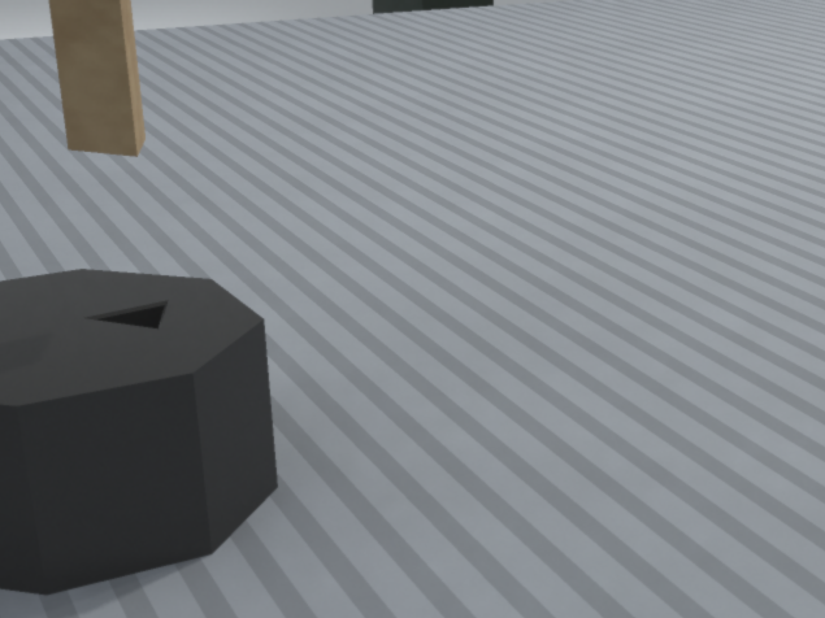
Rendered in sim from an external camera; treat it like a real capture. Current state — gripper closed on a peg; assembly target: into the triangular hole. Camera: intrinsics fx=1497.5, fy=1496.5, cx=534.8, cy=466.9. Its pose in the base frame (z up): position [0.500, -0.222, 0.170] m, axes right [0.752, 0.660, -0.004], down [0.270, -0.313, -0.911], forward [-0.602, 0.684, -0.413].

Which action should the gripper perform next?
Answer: It's lined up and straight, so push it straight in.

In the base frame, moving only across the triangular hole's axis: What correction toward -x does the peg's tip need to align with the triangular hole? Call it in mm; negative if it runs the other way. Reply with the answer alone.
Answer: 0.0

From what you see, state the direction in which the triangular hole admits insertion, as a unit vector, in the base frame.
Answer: [0.00, 0.00, -1.00]

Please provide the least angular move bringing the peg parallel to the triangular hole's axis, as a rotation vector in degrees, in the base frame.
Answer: [0, 0, 0]

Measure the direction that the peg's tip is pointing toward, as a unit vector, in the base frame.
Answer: [0.00, 0.00, -1.00]
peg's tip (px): (117, 148)
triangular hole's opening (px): (137, 315)
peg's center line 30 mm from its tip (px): (102, 21)
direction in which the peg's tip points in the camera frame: [0.00, 0.91, 0.42]
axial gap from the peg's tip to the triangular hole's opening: 42.8 mm
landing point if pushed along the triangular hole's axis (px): (137, 315)
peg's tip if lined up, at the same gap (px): (117, 148)
